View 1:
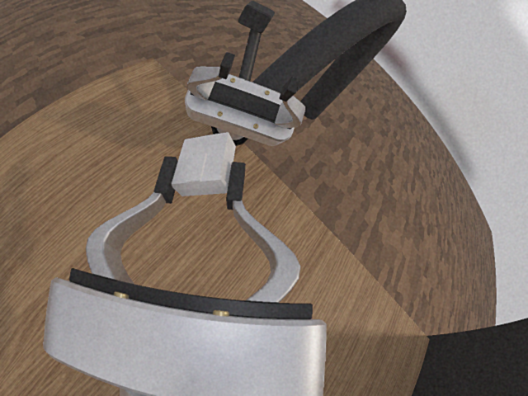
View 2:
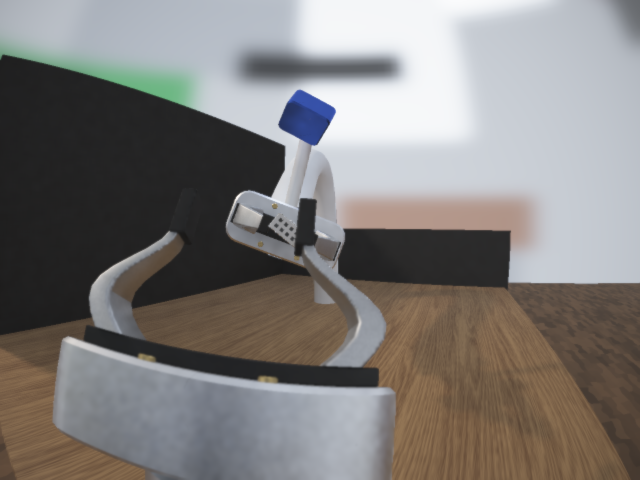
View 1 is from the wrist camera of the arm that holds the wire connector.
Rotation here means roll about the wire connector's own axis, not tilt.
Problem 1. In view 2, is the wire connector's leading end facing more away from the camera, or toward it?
Toward
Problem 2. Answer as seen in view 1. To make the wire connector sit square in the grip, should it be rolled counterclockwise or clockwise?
Clockwise
